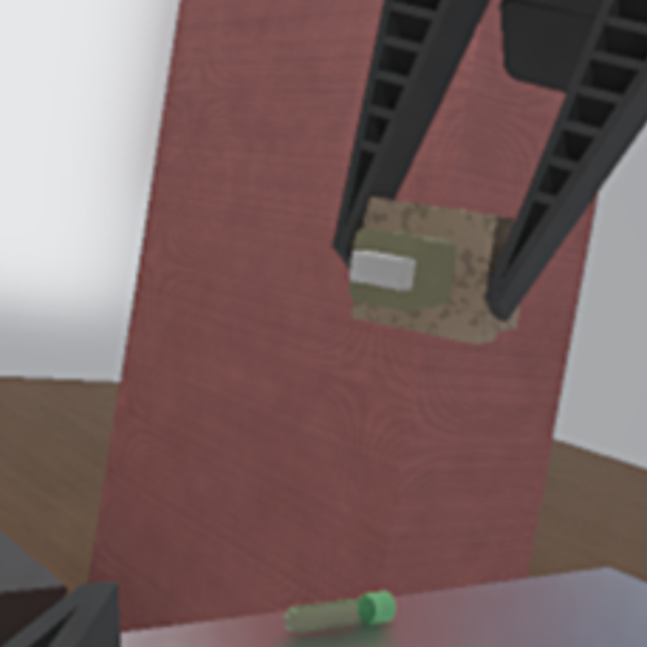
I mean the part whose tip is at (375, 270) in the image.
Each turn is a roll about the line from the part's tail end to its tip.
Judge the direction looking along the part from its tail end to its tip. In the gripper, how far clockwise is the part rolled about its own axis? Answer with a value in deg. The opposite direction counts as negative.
+8
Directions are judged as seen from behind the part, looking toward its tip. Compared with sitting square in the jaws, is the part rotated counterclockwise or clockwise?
clockwise
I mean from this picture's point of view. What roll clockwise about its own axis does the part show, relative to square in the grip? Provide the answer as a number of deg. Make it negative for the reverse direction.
-8
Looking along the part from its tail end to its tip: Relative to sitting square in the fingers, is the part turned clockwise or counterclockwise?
clockwise
